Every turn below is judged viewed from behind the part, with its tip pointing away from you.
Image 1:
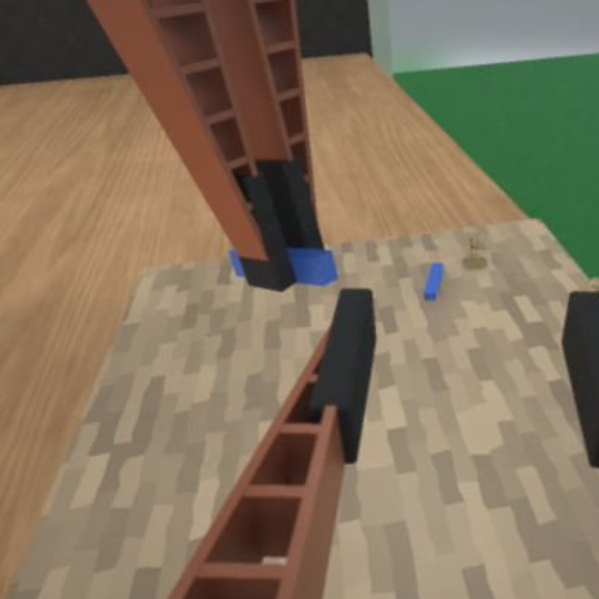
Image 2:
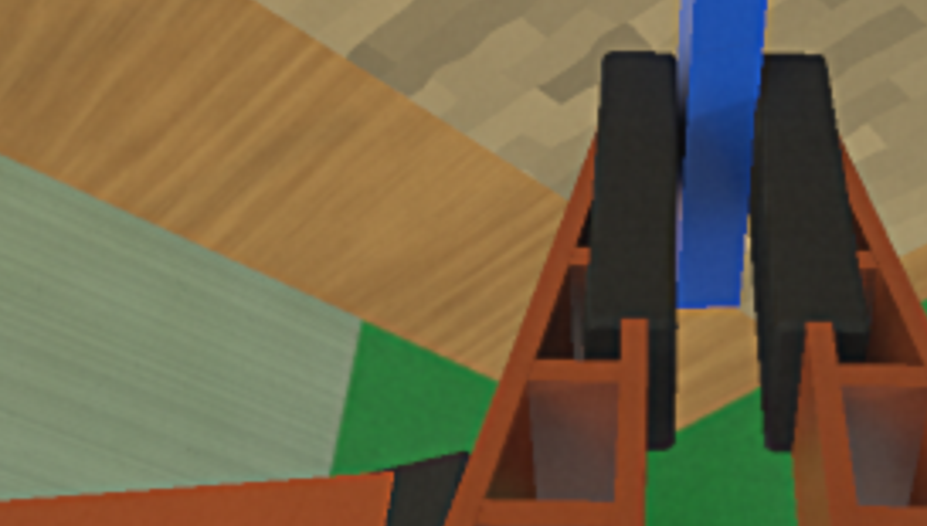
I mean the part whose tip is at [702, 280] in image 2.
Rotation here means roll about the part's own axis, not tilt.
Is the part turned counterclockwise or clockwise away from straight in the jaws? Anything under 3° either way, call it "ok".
counterclockwise
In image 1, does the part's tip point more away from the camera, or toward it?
toward
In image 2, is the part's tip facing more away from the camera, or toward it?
away
